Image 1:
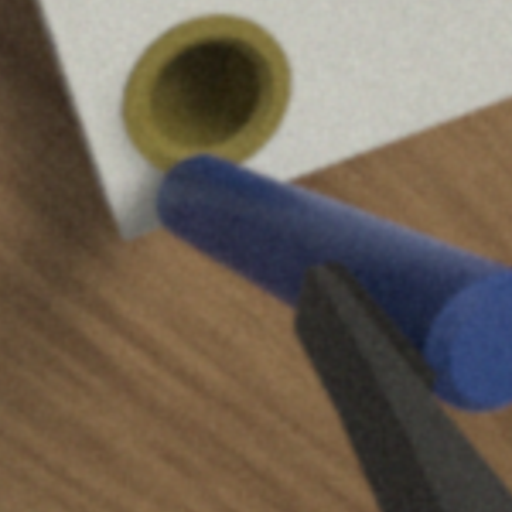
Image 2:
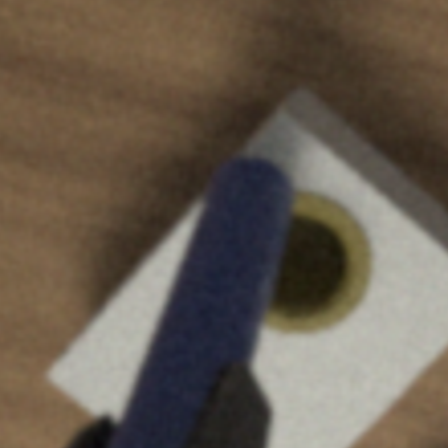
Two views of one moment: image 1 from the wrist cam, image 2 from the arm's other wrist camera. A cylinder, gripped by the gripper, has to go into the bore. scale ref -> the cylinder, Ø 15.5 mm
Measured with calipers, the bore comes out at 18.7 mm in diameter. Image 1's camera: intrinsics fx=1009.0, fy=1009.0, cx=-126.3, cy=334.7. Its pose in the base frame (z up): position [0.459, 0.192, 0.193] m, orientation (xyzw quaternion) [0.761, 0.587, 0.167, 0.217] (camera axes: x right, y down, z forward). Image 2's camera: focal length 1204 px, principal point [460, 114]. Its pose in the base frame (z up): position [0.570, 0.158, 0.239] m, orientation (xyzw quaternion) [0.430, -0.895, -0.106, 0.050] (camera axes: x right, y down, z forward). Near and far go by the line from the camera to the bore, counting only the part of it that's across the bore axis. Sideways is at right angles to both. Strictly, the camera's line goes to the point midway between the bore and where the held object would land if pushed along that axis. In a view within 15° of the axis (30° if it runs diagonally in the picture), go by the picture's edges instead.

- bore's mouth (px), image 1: [207, 100]
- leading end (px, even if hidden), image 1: [195, 196]
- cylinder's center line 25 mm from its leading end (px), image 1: [261, 229]
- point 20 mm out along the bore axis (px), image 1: [244, 143]
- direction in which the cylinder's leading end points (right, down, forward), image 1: [-0.11, -0.33, 0.94]
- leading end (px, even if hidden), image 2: [253, 188]
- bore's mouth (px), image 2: [296, 264]
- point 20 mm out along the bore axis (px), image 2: [281, 306]
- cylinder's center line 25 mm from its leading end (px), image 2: [229, 267]
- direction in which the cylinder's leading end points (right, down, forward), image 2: [0.01, -0.46, 0.89]
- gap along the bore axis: 1.6 mm
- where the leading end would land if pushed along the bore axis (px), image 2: [255, 186]
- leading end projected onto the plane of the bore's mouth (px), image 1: [192, 192]
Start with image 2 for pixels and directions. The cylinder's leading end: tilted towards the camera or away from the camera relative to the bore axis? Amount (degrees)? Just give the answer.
13 degrees towards
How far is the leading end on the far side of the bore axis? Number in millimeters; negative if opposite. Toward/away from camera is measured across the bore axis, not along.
-10.7
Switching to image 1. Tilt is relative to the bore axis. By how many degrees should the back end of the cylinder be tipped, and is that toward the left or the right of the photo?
6°, toward the left.
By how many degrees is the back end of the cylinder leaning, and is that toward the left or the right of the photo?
6°, toward the right.
